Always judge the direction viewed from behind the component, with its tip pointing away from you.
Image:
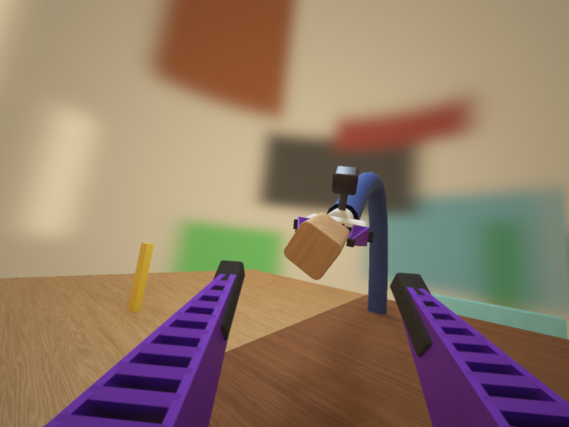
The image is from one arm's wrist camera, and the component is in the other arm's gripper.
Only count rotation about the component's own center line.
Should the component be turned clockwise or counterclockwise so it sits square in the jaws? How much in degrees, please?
Clockwise, 28°
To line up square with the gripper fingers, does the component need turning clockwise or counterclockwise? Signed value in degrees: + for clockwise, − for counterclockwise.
28
